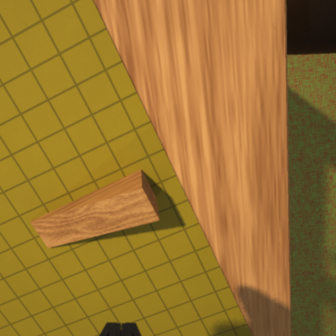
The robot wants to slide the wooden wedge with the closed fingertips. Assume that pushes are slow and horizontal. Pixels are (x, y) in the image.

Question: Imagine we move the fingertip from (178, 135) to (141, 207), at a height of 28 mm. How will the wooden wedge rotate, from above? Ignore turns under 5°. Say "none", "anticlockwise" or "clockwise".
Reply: clockwise
